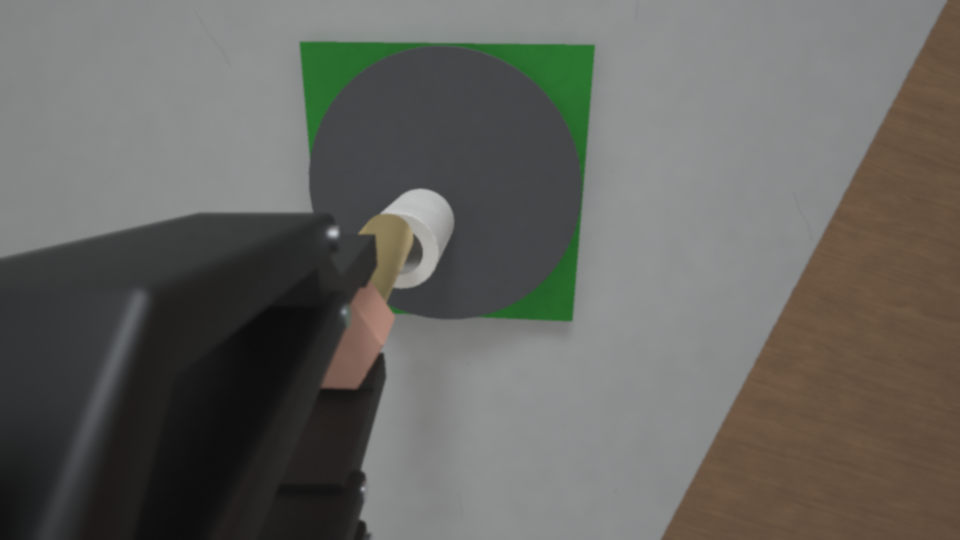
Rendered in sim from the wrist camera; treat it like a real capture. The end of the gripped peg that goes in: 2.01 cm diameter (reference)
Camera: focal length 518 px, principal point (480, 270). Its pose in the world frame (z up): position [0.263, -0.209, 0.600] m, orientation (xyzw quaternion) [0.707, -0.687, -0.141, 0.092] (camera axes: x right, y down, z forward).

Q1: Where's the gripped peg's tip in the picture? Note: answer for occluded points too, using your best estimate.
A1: (389, 235)
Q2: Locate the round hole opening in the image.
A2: (398, 251)
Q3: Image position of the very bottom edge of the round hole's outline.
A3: (400, 274)
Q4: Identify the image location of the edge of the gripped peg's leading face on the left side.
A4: (369, 235)
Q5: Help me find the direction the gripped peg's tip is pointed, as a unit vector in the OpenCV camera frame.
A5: [0.02, -0.36, 0.93]
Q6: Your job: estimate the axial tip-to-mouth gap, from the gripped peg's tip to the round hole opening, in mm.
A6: 6.4
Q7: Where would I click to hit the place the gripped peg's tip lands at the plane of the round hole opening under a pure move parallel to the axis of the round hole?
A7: (393, 231)
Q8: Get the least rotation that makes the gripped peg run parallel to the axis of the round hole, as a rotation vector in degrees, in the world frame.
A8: [-3, 2, 0]
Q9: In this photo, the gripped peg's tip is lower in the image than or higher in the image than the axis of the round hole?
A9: Higher
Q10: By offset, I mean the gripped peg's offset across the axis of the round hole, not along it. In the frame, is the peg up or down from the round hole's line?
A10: It's up from the line in the frame.
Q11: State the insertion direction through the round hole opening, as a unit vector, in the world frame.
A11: [0.00, 0.00, -1.00]
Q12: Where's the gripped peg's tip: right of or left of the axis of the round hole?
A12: Left
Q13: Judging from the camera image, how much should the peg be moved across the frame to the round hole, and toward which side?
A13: 2.1 mm toward the right
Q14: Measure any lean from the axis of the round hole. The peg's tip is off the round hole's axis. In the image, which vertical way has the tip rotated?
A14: Up
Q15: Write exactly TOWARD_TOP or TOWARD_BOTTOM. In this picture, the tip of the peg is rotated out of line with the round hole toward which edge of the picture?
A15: TOWARD_TOP
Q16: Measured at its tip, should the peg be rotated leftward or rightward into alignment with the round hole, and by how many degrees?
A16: Rightward, 3°
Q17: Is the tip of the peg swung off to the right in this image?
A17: No.
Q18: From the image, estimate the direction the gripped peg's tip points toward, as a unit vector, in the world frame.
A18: [0.04, 0.05, -1.00]
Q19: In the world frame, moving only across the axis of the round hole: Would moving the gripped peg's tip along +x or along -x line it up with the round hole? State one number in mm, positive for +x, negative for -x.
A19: -8.5
